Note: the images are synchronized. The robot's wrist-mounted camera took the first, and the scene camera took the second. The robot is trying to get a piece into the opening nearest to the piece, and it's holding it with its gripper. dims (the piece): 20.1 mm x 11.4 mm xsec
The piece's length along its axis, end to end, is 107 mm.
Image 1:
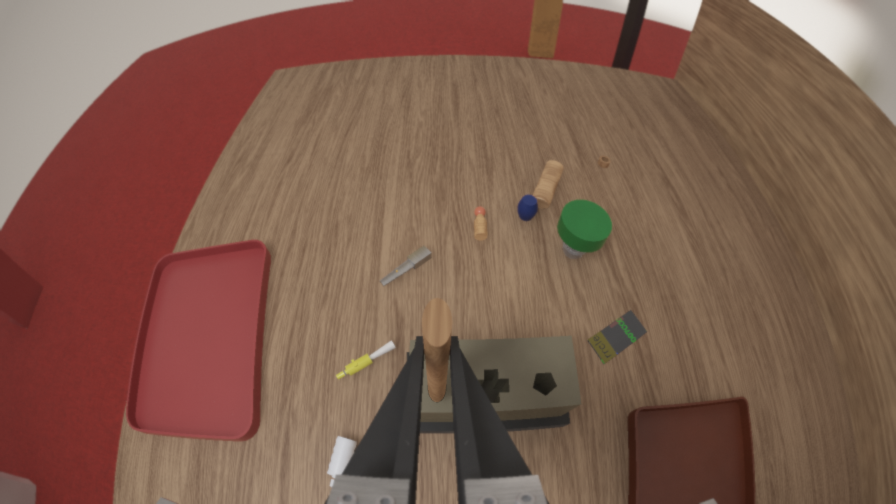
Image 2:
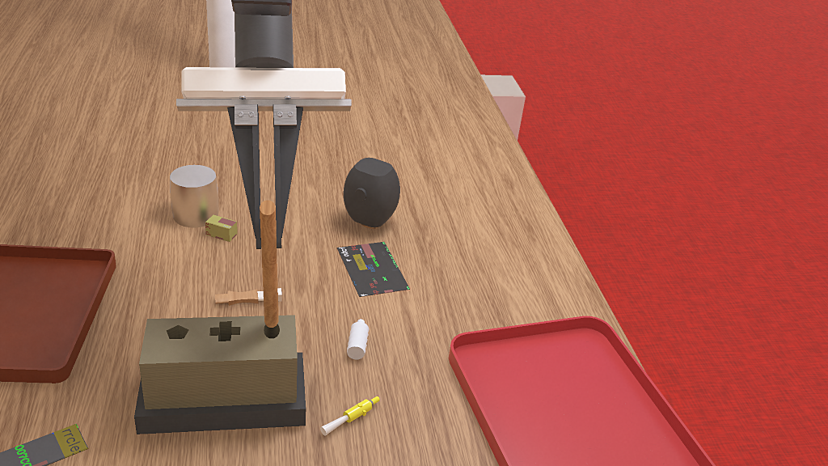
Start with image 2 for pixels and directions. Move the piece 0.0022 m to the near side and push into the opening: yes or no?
Yes. It's already straight, so go ahead.
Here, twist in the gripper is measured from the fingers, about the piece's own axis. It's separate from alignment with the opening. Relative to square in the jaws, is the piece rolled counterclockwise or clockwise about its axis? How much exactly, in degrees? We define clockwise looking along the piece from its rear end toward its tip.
0°
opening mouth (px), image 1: (437, 387)
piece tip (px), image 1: (436, 387)
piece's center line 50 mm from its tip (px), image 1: (437, 365)
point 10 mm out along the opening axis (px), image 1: (436, 383)
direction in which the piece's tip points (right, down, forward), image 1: [-0.02, 0.57, 0.82]
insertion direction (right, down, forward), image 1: [0.00, 0.57, 0.82]
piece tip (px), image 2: (271, 319)
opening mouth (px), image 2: (271, 329)
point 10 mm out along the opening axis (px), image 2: (271, 320)
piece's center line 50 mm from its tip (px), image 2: (269, 269)
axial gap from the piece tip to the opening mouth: 0.0091 m
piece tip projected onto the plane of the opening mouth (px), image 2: (271, 328)
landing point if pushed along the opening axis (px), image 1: (437, 390)
